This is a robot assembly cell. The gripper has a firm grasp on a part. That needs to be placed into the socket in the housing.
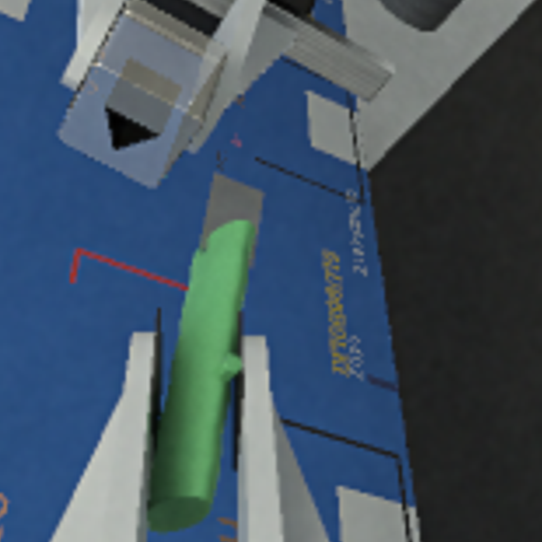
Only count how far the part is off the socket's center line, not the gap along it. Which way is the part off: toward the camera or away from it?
Away from the camera, 4.3 mm.
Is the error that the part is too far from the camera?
Yes
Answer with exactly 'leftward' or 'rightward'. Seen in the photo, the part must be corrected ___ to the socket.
leftward
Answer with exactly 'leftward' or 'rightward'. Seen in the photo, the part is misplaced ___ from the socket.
rightward
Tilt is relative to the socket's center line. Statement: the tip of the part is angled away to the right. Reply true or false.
false
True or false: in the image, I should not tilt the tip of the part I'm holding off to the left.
True
